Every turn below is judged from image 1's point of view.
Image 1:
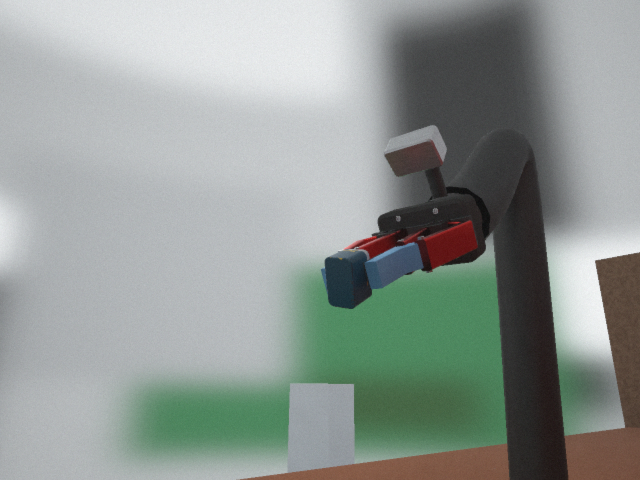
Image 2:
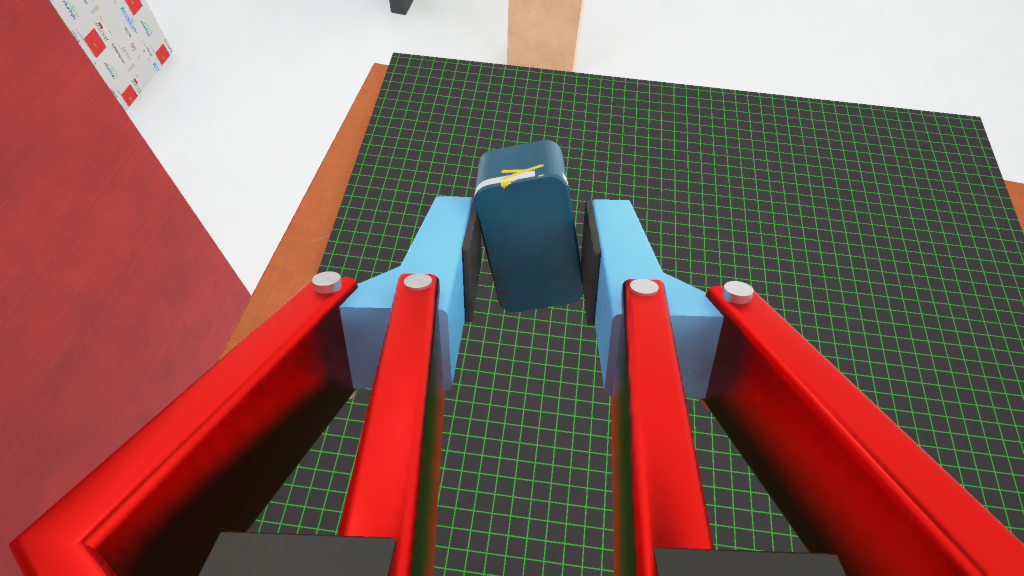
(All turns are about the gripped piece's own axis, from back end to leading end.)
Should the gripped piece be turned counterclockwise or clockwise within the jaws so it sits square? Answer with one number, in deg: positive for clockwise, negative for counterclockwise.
-12
